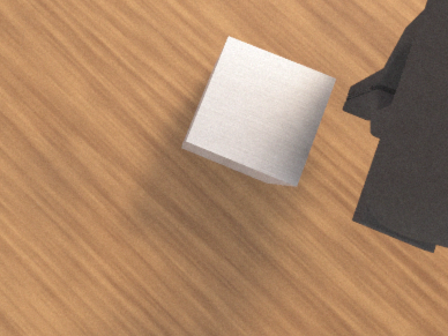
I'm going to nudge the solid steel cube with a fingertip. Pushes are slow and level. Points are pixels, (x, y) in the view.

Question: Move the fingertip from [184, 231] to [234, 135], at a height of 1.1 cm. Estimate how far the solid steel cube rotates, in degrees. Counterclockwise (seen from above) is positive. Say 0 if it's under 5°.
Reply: 0
